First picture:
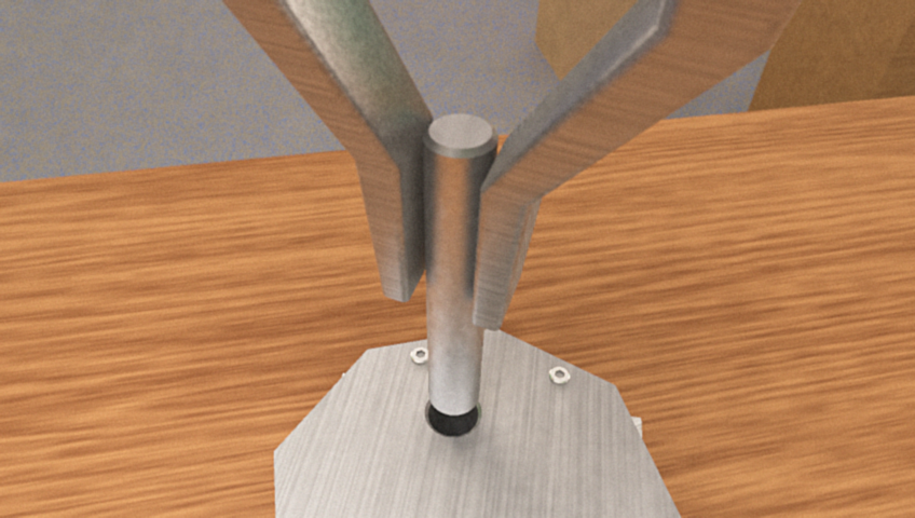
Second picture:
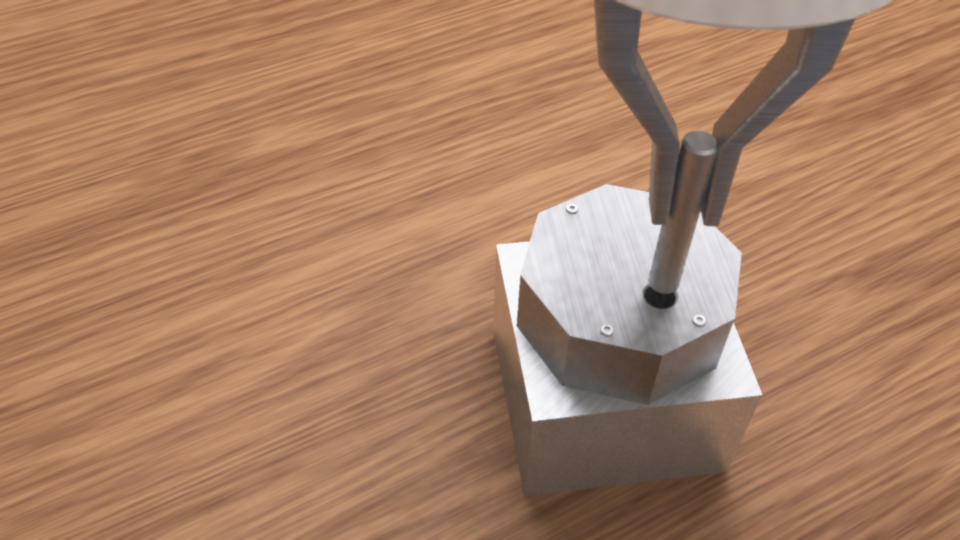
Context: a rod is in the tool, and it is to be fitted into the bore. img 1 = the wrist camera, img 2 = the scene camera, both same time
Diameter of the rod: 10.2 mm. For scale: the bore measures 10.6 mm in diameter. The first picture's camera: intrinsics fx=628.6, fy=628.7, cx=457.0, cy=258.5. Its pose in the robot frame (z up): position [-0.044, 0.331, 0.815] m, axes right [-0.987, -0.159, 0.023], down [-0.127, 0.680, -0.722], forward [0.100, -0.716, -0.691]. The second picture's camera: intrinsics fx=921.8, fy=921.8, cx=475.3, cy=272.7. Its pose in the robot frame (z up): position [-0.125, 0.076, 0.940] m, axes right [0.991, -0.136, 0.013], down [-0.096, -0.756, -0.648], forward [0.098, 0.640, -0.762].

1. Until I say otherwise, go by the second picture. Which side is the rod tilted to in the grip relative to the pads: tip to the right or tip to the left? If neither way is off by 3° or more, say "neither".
neither

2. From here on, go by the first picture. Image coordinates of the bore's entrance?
(453, 412)

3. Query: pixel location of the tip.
(454, 395)

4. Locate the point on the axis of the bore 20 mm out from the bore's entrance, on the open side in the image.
(455, 352)

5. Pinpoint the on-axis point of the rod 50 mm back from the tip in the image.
(458, 199)

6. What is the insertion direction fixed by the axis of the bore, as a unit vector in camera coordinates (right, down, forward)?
[-0.02, 0.72, 0.69]

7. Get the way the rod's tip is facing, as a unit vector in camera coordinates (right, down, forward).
[-0.02, 0.72, 0.69]

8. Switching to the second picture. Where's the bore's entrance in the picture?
(660, 295)

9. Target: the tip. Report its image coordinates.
(663, 283)

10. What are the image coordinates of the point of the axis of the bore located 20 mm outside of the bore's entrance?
(670, 255)

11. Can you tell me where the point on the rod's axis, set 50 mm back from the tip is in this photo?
(693, 171)

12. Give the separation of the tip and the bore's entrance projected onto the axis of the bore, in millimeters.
6.1 mm

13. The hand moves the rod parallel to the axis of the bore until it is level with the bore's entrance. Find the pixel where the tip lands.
(660, 295)

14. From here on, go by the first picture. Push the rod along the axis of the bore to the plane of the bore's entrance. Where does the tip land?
(453, 412)
